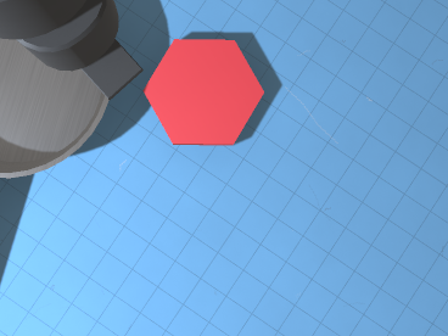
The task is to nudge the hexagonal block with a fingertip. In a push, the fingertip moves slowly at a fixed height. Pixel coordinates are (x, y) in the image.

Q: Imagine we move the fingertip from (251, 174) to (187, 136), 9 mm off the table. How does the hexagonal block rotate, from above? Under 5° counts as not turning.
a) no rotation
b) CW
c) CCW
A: b
